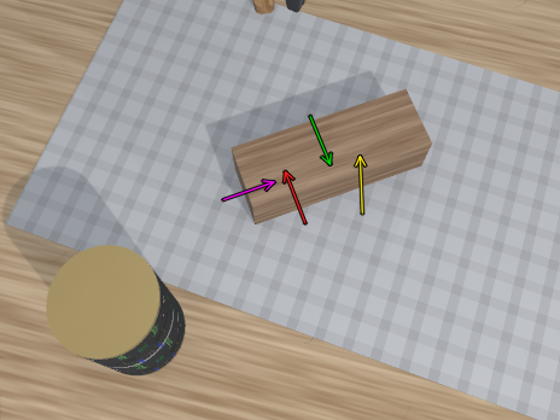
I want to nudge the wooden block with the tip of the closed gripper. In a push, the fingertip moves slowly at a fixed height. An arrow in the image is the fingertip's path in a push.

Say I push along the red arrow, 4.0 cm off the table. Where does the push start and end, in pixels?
From (305, 223) to (285, 171)

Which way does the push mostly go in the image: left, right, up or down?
up

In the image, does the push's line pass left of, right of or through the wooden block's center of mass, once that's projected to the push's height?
Left of it

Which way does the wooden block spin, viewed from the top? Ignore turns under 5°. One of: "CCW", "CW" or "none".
CW
